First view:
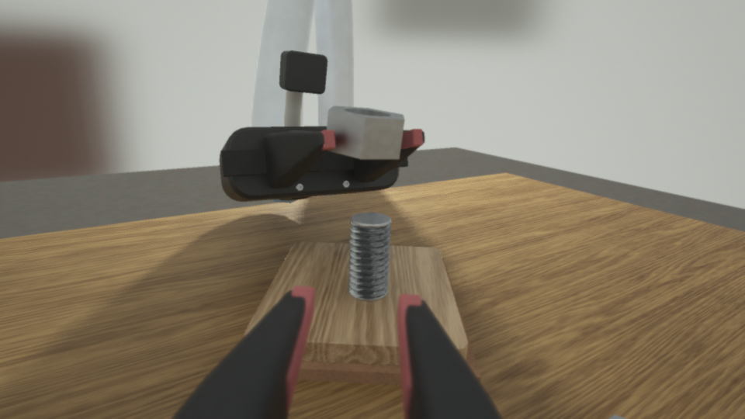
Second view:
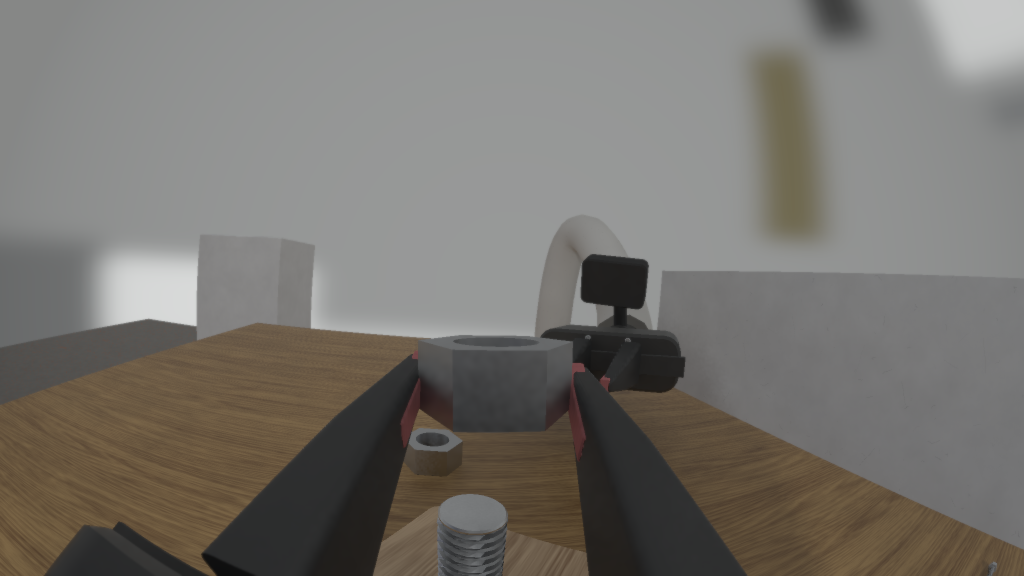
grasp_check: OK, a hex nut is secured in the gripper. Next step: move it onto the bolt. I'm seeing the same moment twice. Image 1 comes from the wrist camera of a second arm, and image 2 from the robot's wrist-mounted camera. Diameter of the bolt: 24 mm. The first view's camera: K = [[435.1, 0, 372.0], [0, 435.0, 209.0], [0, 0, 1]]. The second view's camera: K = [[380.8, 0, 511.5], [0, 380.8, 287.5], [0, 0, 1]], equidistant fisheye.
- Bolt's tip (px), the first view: (370, 218)
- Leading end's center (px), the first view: (363, 150)
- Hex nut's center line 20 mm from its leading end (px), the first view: (367, 113)
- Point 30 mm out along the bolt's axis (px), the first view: (372, 165)
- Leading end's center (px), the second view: (495, 411)
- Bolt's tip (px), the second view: (473, 511)
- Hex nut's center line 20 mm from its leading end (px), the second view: (496, 343)
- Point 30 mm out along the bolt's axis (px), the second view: (477, 431)
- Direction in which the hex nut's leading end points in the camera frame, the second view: [-0.02, 1.00, -0.04]
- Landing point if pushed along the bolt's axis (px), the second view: (487, 516)
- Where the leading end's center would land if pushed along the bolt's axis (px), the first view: (361, 217)
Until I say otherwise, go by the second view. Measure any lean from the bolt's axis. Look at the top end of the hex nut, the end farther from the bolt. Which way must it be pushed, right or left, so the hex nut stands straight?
Right
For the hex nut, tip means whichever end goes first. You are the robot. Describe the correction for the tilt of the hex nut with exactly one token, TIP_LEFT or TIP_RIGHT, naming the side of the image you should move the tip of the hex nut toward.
TIP_LEFT
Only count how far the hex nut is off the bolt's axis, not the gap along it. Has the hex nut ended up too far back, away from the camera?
No
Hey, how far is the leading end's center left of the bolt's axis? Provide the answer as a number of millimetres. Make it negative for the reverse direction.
-4.9
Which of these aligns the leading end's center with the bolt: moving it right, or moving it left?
Left
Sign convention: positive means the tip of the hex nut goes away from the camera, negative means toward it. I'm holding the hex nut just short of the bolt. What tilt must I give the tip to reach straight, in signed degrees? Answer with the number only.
4
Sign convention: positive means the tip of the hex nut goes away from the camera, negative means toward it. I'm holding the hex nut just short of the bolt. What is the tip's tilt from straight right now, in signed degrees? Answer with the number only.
-4
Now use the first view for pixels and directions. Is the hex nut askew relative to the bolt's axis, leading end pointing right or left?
Left
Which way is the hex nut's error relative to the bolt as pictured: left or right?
Left
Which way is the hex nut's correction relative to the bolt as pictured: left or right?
Right
